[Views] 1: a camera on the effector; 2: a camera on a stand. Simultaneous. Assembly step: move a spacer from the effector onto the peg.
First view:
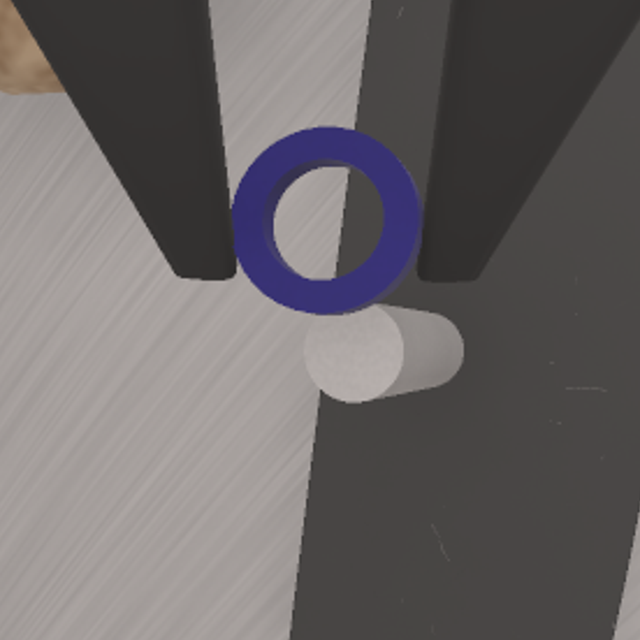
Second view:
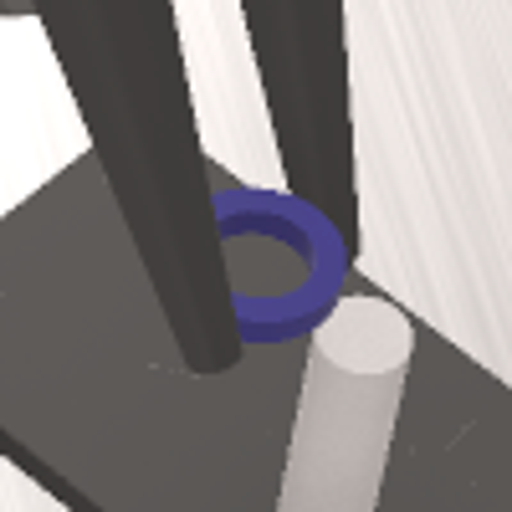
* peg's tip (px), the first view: (353, 351)
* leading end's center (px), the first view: (331, 224)
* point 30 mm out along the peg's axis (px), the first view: (273, 353)
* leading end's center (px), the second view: (254, 276)
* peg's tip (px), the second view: (363, 334)
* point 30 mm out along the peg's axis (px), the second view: (395, 192)
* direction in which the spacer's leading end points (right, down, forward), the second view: [-0.06, 0.63, 0.77]
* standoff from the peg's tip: 2 mm
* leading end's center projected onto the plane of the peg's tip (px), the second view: (253, 284)
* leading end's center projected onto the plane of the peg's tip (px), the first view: (335, 225)
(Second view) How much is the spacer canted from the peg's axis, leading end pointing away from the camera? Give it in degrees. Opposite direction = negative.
-3
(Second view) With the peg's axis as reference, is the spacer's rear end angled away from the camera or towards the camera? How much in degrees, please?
3° away
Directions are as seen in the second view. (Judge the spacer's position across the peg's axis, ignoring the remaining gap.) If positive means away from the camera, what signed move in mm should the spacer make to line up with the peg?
-5 mm
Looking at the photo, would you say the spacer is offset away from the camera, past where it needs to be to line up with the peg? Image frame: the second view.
Yes
